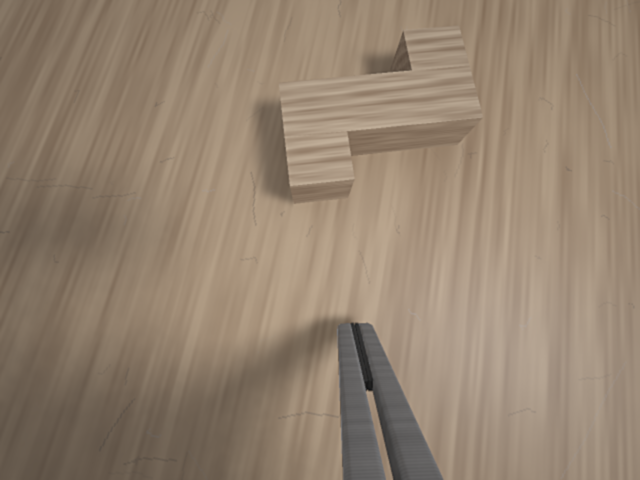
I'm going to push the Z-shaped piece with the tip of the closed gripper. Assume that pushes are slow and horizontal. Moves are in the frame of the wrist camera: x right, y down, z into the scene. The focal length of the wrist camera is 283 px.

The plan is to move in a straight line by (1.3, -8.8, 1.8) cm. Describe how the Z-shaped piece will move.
It slides along with almost no turn.

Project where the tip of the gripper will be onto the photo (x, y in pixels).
(377, 122)

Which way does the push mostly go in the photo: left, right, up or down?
up

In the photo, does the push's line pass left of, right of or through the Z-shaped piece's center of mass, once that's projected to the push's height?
Through it
